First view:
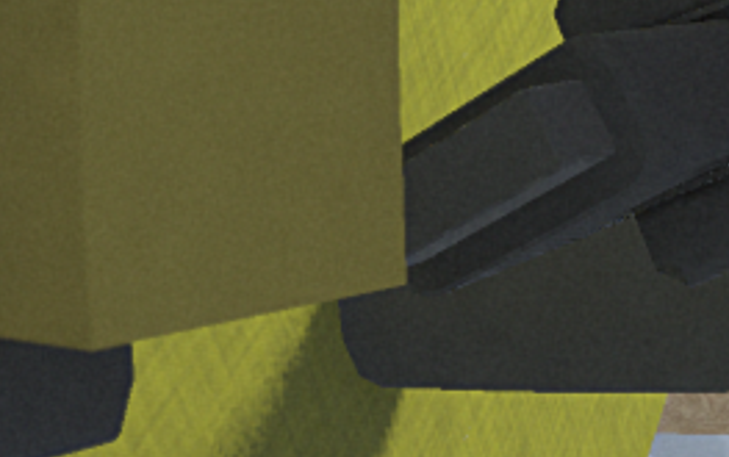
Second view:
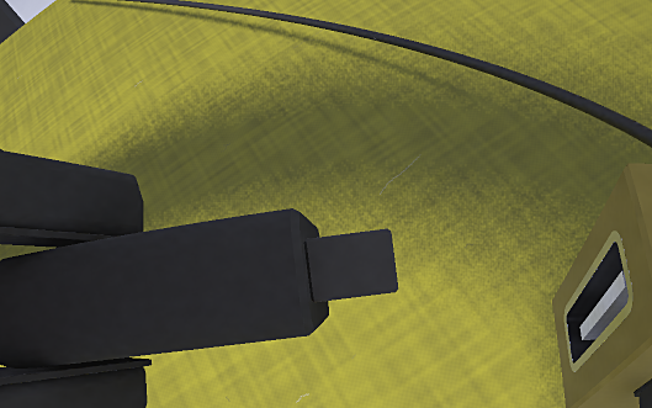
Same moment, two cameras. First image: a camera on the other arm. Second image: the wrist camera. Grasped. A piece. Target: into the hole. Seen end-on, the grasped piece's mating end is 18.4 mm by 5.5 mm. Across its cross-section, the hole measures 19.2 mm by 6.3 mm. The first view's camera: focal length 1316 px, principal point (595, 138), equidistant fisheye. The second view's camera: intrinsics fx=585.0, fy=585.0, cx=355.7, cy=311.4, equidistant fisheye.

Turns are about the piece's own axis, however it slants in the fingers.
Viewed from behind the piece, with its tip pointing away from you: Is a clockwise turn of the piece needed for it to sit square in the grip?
No
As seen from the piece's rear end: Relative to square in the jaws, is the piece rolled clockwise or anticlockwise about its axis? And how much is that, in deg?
2° clockwise
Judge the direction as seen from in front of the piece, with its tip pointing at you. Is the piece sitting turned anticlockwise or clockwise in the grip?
Anticlockwise
